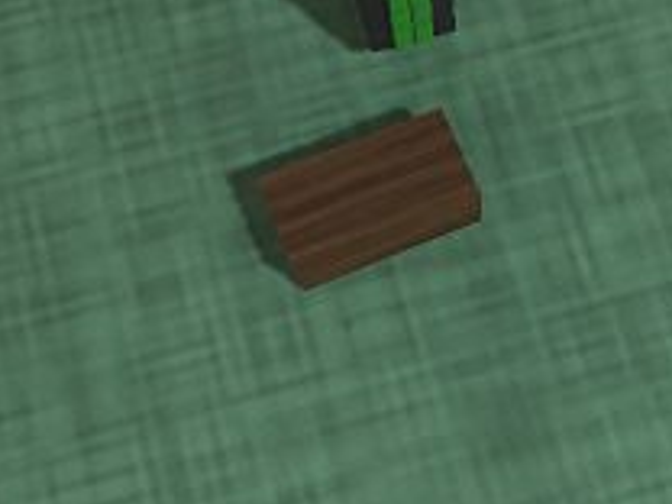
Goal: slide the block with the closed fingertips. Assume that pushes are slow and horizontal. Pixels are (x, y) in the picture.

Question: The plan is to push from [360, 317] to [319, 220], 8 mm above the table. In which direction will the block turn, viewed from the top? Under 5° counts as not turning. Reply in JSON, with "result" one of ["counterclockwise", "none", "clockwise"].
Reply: {"result": "clockwise"}
